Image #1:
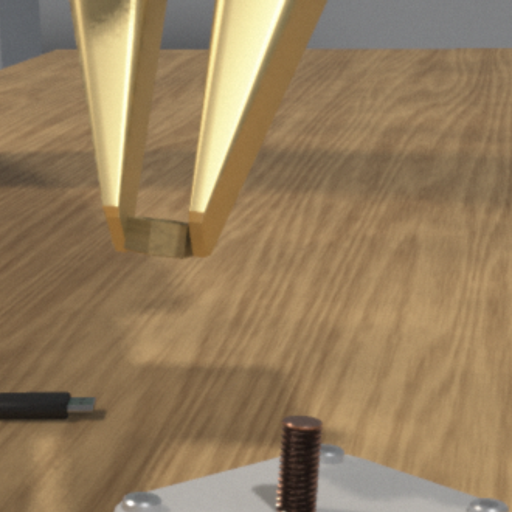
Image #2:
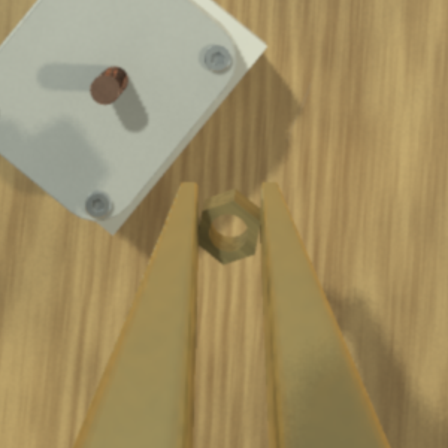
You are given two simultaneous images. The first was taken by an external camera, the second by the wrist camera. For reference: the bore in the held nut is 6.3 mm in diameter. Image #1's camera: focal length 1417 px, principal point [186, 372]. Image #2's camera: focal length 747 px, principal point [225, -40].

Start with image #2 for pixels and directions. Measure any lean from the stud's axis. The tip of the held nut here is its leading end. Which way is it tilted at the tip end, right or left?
right
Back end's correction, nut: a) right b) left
a
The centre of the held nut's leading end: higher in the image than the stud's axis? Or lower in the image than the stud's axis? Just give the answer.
lower
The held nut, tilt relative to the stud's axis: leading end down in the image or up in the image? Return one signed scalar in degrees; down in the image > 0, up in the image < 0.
-6.0
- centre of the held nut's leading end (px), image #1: [158, 253]
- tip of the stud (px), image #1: [302, 420]
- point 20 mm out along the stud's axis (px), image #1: [312, 282]
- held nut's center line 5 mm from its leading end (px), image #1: [162, 221]
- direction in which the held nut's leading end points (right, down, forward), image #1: [-0.13, 0.98, 0.16]
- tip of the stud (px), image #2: [104, 90]
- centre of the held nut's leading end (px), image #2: [230, 219]
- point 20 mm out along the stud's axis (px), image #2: [84, 110]
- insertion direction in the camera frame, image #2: [0.00, 0.01, 1.00]
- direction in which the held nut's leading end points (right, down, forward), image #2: [0.07, -0.10, 0.99]
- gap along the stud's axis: 19.2 mm
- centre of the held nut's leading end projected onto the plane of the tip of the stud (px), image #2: [230, 185]
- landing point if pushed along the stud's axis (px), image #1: [153, 374]
